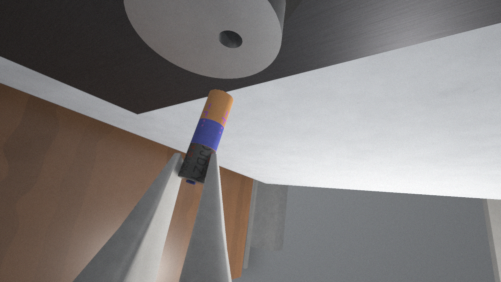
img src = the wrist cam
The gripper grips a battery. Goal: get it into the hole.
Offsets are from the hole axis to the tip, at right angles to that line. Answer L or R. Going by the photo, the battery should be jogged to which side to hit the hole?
L

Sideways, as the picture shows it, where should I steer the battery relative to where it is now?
Further left

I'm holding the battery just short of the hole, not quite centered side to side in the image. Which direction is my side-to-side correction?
Leftward.

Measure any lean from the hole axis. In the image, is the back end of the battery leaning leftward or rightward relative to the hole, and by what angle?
Leftward, 8°
